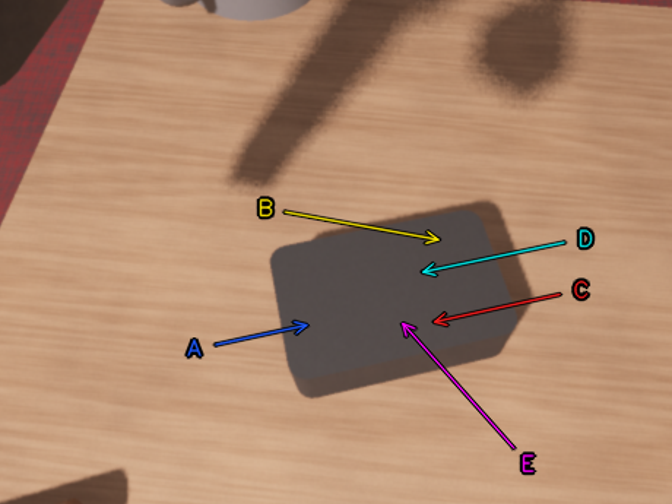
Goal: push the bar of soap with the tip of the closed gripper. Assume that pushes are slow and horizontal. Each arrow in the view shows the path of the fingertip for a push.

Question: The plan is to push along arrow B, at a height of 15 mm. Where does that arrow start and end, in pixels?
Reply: From (284, 211) to (438, 239)

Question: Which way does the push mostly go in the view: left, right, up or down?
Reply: right

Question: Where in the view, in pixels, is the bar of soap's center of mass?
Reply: (390, 302)

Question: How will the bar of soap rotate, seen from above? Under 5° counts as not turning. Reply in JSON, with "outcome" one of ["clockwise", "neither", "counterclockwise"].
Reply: {"outcome": "clockwise"}
